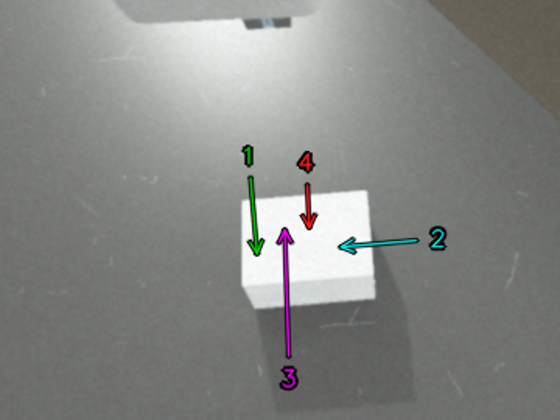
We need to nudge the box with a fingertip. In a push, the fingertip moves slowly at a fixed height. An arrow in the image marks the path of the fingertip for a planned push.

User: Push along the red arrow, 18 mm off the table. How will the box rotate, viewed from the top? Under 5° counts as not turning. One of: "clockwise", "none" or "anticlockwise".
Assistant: none
